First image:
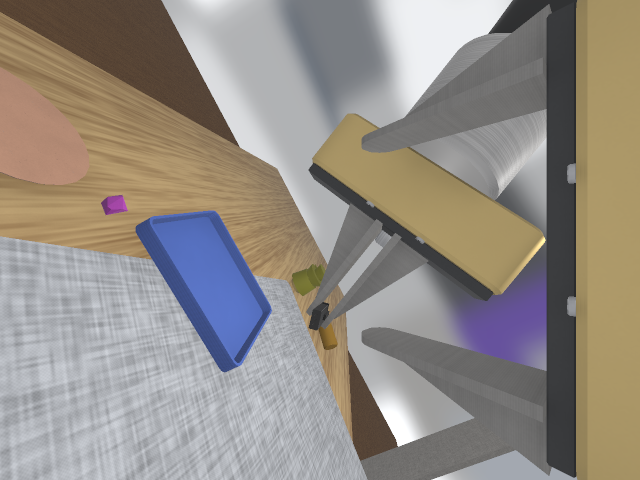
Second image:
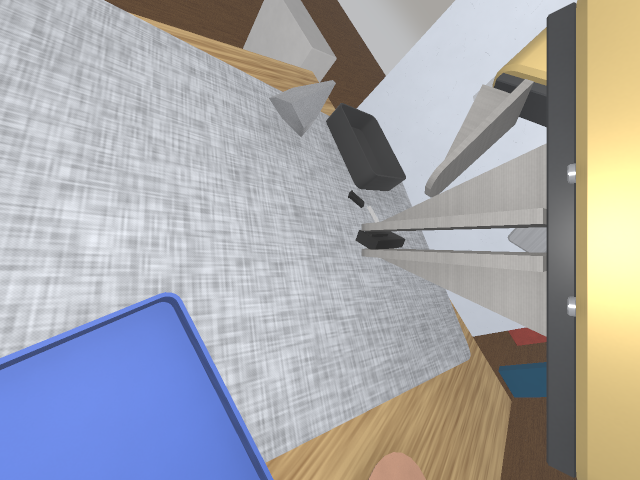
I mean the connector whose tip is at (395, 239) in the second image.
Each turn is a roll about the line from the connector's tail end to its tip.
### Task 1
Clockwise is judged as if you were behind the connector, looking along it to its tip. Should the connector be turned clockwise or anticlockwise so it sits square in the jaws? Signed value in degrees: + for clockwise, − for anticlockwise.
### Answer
-26
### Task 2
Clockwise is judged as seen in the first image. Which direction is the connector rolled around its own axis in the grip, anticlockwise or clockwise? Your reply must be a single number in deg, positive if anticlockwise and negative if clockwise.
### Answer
26
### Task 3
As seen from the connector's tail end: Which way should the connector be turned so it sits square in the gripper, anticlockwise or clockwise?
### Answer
Anticlockwise
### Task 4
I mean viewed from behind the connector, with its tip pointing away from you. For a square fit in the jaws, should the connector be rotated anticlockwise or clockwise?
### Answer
Anticlockwise
